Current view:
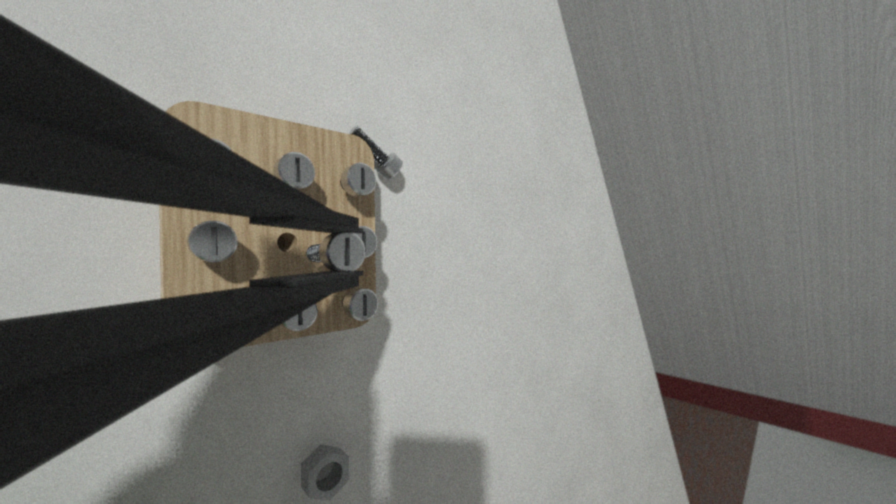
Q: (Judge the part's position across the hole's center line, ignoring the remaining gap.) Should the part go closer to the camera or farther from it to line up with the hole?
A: Closer
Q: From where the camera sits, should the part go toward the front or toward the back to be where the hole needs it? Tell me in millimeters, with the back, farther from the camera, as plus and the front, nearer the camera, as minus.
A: -5.3 mm
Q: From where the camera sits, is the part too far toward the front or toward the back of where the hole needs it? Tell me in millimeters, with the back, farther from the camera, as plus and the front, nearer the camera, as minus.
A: +5.3 mm
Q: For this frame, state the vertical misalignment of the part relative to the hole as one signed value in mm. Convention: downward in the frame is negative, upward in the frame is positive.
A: -4.0 mm
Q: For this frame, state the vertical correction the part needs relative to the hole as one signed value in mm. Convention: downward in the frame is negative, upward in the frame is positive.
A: +4.0 mm
